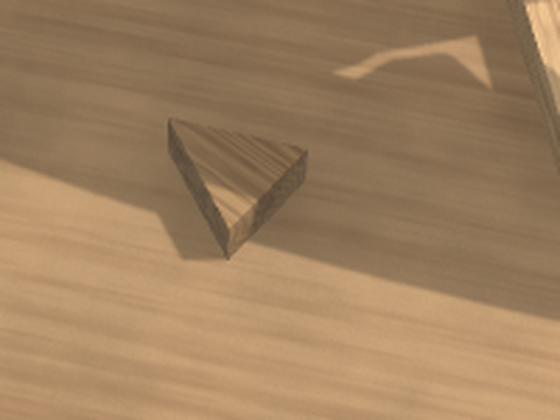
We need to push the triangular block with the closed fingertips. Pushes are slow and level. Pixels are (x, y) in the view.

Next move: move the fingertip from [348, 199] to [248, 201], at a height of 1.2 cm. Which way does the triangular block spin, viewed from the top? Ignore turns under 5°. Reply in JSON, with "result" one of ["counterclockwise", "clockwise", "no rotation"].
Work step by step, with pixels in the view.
In the view, it goes mostly left.
The center of mass is at [234, 180].
The push's line passes below the center of mass.
Pushing left, below the center of mass, turns it clockwise.
Answer: {"result": "clockwise"}
